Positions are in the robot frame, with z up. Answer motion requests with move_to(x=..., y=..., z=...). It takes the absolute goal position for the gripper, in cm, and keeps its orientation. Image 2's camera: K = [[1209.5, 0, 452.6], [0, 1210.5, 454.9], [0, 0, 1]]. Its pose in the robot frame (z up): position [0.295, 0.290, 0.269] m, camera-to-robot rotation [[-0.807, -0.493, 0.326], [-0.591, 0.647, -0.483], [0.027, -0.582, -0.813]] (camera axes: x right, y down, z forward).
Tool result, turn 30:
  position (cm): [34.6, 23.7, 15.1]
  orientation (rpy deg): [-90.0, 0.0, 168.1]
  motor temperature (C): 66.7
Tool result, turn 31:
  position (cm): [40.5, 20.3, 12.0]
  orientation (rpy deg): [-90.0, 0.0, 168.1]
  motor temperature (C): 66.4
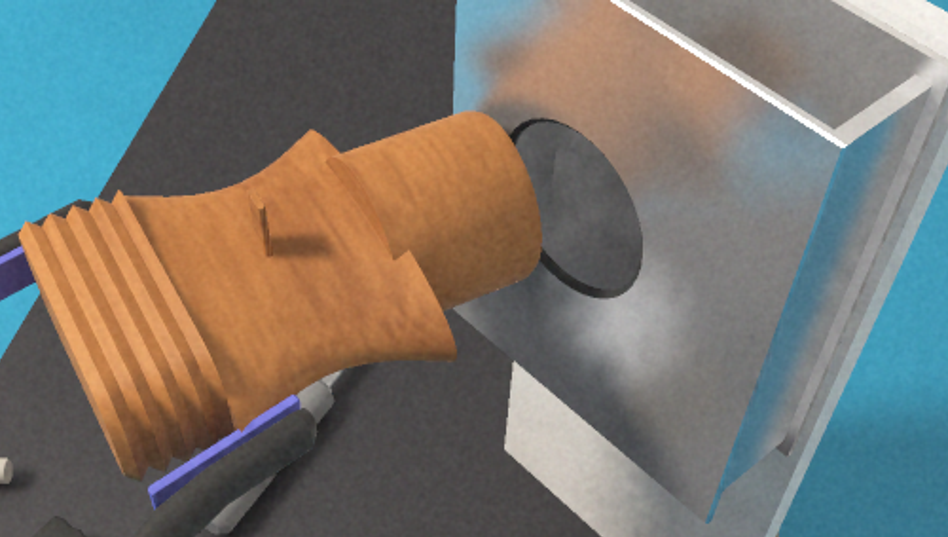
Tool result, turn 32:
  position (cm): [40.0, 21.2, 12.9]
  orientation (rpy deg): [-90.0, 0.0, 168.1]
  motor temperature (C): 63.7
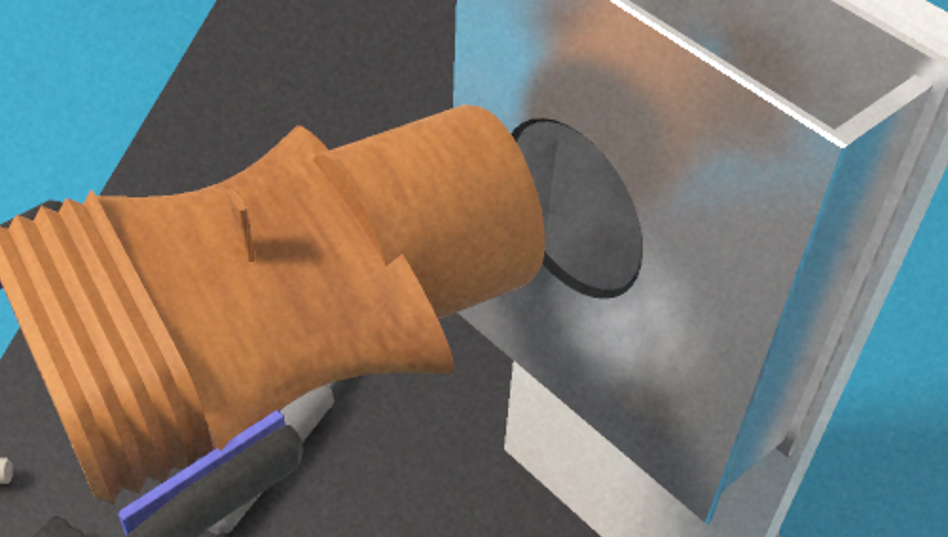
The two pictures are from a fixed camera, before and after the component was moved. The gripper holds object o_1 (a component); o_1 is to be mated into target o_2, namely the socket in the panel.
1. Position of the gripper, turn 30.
[34.6, 23.7, 15.1]
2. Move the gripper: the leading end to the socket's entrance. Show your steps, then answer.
Now at [40.0, 21.2, 12.9]
Move by [-0.8, -0.9, -0.6]
x: 40.0 - 0.8 = 39.2
y: 21.2 - 0.9 = 20.3
z: 12.9 - 0.6 = 12.3
=> move_to(x=39.2, y=20.3, z=12.3)
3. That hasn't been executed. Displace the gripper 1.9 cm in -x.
move_to(x=38.1, y=21.2, z=12.9)
